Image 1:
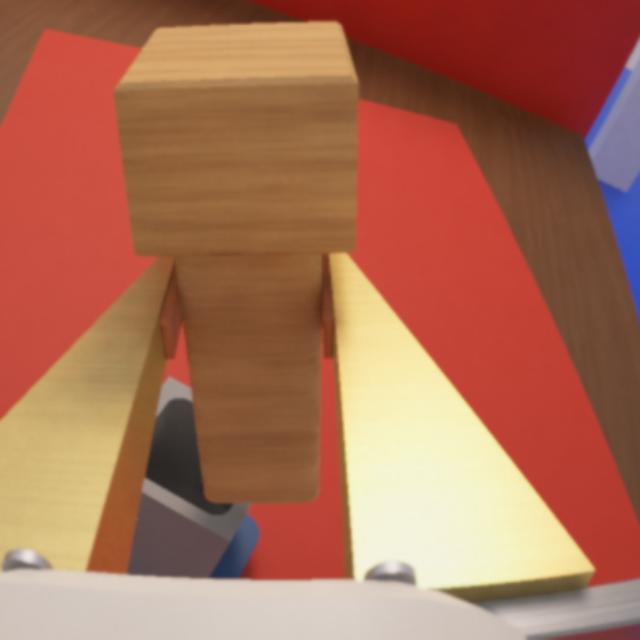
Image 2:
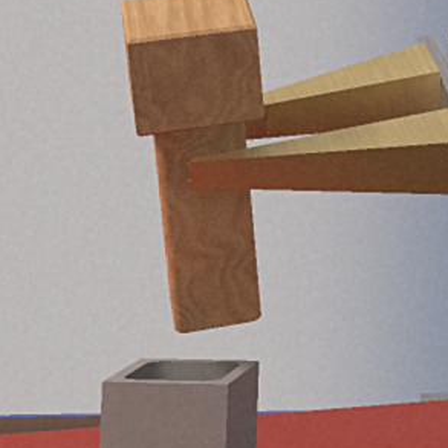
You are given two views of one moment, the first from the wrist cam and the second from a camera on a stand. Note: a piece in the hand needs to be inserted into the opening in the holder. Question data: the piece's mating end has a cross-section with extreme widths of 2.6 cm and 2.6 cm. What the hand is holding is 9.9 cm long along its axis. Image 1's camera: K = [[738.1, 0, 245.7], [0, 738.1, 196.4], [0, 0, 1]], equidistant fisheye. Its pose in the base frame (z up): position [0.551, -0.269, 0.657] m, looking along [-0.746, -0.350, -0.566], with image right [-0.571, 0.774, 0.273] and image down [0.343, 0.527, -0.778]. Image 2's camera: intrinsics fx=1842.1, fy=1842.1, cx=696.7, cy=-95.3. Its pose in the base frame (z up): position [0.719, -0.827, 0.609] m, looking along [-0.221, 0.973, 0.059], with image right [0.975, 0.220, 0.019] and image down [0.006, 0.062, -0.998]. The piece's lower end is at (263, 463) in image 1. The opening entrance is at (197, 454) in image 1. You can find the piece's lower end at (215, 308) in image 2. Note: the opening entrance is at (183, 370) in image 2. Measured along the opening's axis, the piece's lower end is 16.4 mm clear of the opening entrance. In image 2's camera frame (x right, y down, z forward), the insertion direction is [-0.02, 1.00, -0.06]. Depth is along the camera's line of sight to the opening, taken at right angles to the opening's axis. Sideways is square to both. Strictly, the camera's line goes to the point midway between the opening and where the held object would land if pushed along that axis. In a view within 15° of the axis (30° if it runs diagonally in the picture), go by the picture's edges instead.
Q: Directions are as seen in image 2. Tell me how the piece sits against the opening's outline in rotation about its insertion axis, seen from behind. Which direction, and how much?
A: Counterclockwise, 20.3 degrees
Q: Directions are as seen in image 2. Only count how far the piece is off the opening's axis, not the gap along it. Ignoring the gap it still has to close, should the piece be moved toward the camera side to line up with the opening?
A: Yes
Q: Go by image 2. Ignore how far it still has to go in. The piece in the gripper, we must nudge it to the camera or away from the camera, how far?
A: To the camera, 14.2 mm.
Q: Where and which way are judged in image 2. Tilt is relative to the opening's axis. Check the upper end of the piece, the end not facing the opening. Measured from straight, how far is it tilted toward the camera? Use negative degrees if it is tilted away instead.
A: 19.9°
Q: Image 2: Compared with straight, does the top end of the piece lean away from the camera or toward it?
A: toward
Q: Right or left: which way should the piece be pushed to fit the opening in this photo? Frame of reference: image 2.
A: It should be pushed to the left.
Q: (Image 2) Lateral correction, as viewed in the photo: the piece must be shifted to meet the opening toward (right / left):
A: Left
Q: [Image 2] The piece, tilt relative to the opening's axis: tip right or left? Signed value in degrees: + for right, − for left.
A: 6.5
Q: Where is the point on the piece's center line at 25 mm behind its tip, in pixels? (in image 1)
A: (259, 386)
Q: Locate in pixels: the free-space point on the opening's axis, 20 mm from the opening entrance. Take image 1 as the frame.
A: (216, 410)
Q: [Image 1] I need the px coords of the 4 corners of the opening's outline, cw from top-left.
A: (175, 392), (268, 443), (223, 521), (121, 464)
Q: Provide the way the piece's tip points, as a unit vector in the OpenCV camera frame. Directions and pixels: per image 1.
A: [0.05, 0.89, 0.45]
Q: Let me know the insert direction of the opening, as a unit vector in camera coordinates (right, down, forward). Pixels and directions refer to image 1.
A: [-0.27, 0.78, 0.57]
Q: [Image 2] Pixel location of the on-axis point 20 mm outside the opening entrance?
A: (185, 304)
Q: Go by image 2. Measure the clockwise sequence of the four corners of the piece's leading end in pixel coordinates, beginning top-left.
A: (171, 296), (251, 282), (260, 320), (177, 334)
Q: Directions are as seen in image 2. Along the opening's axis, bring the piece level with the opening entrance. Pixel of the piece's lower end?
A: (213, 361)
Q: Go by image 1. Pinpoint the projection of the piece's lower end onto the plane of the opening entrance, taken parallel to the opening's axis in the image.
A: (244, 496)
